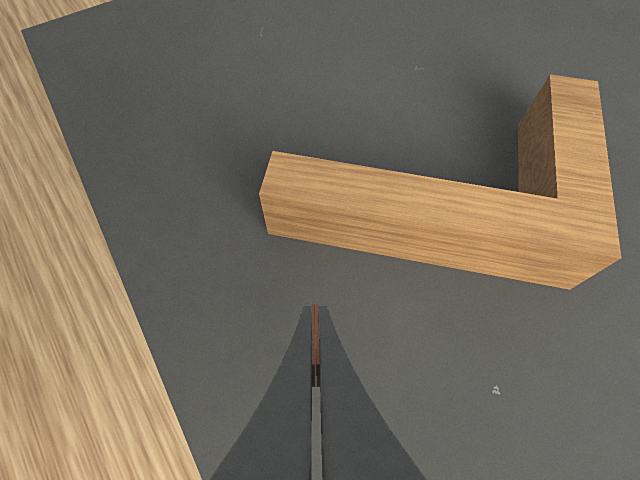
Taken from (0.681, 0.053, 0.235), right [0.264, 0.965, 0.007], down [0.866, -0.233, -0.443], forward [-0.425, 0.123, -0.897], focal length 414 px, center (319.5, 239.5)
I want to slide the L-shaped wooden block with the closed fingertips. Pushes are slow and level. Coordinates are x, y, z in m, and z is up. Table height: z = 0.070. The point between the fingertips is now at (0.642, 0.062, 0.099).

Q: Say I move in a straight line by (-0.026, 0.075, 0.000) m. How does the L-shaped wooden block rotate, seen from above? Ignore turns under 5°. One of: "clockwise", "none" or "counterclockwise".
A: none

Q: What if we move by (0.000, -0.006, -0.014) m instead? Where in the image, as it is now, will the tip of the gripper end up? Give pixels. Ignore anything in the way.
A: (298, 328)

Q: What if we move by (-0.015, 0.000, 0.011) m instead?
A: (303, 259)

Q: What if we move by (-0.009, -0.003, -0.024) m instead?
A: (302, 310)
